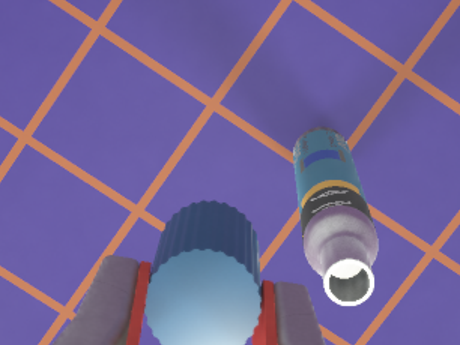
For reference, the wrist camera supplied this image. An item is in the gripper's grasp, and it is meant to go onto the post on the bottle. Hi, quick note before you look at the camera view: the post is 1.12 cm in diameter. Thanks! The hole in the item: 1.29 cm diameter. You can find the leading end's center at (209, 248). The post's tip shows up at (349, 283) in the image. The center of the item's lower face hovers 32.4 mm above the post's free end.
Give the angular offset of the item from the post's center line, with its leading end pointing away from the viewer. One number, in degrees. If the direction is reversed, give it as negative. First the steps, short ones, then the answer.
Leading end at (209, 248)
20 mm back along its center line: (204, 289)
If it were straight, that would be at (202, 296)
The difference has a component of 6.7 px toward the viewer
At about 5.74 px/mm, that's 6.7 / 5.74 = 1.2 mm
Its rear end leans asin(1.2 / 20) = 3° that way, so its leading end points away from the viewer
Answer: 3
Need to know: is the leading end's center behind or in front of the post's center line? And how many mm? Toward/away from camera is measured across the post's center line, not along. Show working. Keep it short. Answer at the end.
Leading end at (209, 248), post at (349, 283)
Gap along the axis ≈ 32.4 mm
Pushed straight on, it lands at (216, 190)
Its miss has a component of 100.4 px toward the viewer
Scale that way ≈ 4.32 px/mm
Offset = 100.4 / 4.32 = 23.2 mm
Answer: In front, 23.2 mm
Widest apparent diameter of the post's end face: 51 px
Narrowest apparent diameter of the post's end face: 47 px
